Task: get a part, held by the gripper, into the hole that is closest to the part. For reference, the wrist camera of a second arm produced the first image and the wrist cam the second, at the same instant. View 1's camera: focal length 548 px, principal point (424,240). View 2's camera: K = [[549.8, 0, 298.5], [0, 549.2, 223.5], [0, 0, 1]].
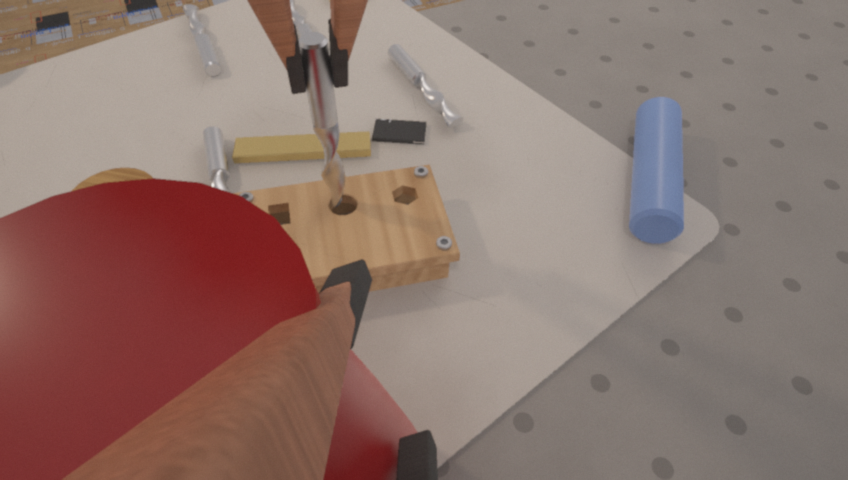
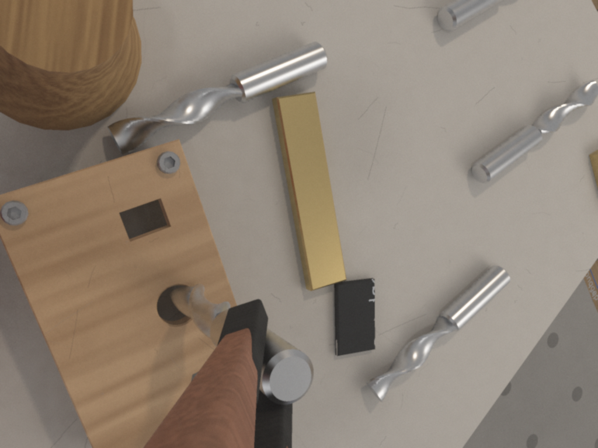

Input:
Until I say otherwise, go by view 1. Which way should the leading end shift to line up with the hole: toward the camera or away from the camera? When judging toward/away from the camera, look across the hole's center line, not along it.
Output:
Toward
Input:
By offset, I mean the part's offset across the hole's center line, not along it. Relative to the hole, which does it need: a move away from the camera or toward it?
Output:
toward
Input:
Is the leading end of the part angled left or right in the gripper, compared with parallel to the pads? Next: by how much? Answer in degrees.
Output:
0°
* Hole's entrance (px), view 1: (343,204)
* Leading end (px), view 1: (336,199)
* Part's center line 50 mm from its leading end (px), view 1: (322,105)
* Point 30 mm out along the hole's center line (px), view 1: (335,152)
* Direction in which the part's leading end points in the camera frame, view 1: [-0.02, 0.63, 0.78]
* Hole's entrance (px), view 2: (177,305)
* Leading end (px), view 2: (186,293)
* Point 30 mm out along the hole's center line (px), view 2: (203,330)
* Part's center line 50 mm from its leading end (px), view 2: (240,337)
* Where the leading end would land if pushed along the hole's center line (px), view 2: (186,293)
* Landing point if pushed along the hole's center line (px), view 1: (336,199)
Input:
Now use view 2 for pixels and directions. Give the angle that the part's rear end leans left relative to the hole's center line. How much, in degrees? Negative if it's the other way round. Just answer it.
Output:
0
